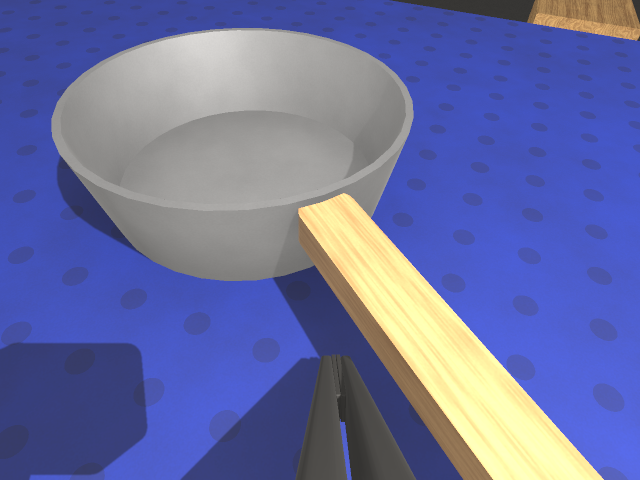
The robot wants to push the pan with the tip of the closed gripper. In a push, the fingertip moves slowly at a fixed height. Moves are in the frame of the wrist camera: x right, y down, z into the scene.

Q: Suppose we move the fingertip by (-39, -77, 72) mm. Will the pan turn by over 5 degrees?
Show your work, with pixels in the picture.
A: The push goes from (335, 365) to (253, 174).
In the picture, it goes mostly up.
The center of mass is at (252, 161). Projected to the push's height, it's at (253, 167).
The push's line passes through the center of mass.
Pushing up, through the center of mass, slides it with almost no turn.
Answer: No
